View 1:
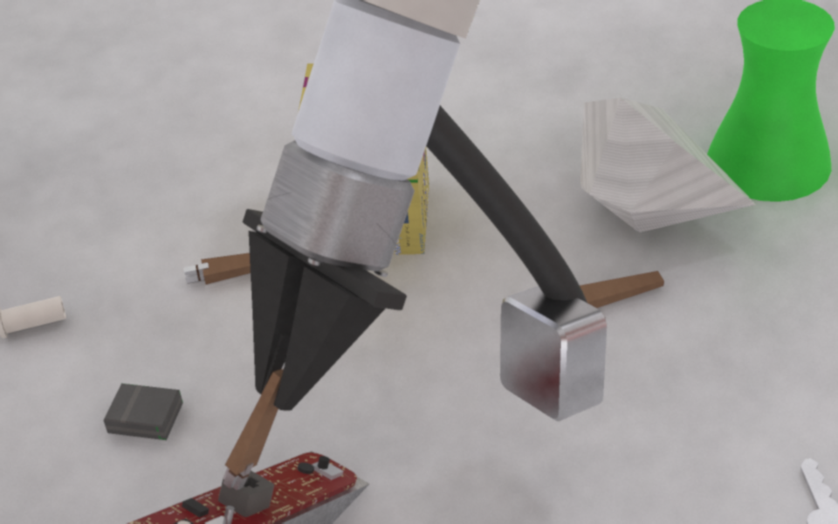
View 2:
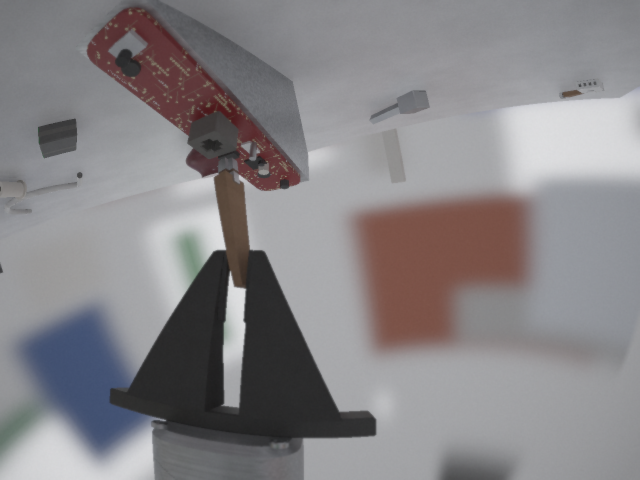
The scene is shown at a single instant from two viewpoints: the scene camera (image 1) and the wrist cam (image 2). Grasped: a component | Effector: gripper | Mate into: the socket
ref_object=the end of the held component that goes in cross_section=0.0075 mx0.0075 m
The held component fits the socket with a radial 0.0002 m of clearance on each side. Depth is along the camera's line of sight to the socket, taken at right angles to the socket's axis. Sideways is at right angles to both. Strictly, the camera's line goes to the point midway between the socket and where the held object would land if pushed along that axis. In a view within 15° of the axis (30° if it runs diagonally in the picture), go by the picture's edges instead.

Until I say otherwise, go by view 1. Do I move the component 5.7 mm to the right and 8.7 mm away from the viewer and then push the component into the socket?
No. Tilt the component's back end 10.1° to the left and 6.6° away from the viewer, pivoting on its tip. Roll it 3.0° clockwise, as seen from its back end. Then make that move, and push it straight in.
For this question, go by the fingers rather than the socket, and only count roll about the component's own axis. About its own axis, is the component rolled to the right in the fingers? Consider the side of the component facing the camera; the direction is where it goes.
Yes
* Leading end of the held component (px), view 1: (232, 483)
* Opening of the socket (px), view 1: (248, 481)
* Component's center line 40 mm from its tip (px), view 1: (271, 398)
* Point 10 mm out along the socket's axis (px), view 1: (253, 458)
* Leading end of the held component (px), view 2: (227, 163)
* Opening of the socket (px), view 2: (211, 146)
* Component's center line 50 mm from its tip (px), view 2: (243, 282)
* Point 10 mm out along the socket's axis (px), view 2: (208, 168)
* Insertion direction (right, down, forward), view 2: [-0.05, -0.96, 0.26]
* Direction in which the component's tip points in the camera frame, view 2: [-0.24, -0.91, 0.33]
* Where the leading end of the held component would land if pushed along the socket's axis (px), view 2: (227, 157)
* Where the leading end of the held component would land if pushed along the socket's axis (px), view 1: (231, 489)
